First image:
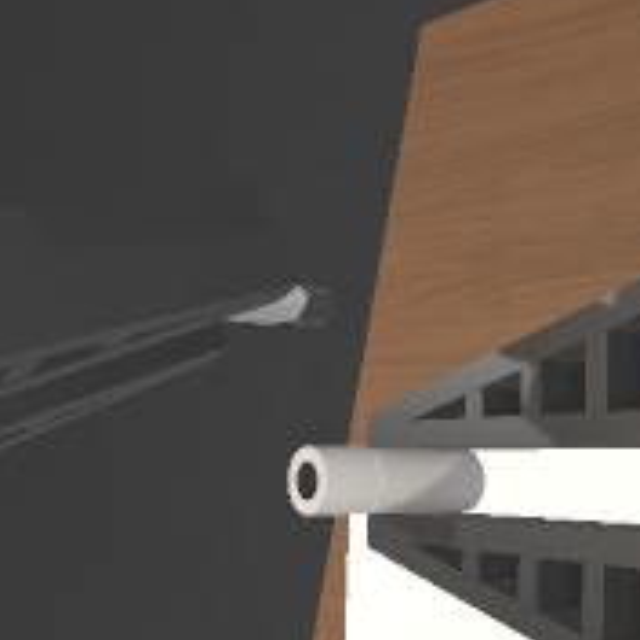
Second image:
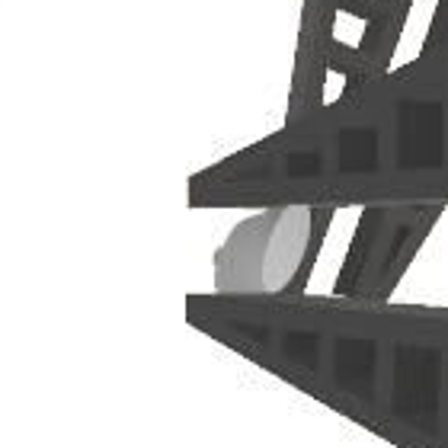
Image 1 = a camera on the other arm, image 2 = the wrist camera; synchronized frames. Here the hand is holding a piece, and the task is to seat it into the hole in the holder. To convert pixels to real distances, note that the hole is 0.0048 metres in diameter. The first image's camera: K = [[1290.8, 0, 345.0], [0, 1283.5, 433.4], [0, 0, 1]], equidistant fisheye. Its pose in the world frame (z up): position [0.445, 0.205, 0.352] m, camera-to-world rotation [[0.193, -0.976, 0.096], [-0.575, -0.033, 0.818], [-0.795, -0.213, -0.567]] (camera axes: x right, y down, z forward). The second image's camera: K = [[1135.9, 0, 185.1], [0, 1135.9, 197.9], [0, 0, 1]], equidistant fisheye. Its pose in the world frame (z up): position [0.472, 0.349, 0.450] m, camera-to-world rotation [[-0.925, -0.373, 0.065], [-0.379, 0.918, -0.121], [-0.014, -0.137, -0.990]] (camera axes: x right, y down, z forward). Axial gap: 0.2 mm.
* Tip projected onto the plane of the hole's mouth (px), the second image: (224, 259)
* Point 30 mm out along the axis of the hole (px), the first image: (78, 479)

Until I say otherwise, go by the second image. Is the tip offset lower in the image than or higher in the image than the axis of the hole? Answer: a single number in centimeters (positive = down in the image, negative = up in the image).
-1.0
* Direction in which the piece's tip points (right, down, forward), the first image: [0.79, 0.02, 0.61]
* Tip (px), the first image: (322, 307)
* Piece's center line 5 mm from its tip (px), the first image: (288, 303)
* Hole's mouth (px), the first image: (307, 480)

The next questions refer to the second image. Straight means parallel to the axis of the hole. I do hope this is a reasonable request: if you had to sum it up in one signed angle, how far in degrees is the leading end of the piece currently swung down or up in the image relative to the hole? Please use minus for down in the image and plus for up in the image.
-2.1°
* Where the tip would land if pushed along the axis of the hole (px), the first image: (324, 307)
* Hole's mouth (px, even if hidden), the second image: (336, 321)
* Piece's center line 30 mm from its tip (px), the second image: (273, 248)
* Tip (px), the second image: (225, 259)
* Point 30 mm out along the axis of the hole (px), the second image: (400, 330)
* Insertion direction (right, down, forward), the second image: [-0.16, 0.06, 0.98]

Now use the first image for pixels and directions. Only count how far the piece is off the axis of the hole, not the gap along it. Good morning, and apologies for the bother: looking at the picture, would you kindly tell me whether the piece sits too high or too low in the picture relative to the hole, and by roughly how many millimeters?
Too high, by 21 mm

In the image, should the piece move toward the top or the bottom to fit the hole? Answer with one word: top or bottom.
bottom
